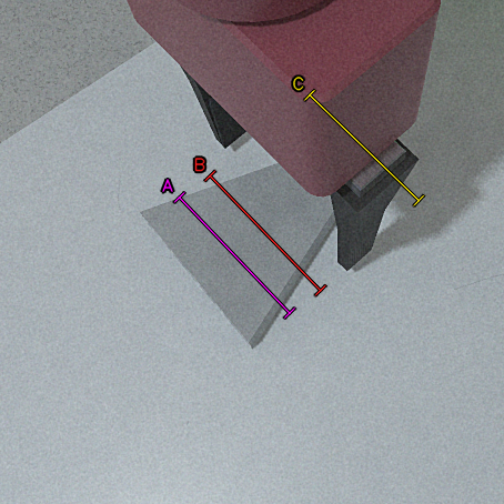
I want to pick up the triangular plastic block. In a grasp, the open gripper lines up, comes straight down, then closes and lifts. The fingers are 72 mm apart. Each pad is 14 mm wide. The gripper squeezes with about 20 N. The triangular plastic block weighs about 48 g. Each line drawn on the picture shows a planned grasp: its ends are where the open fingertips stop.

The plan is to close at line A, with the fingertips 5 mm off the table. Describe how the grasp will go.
It's held firmly, and lifts cleanly.
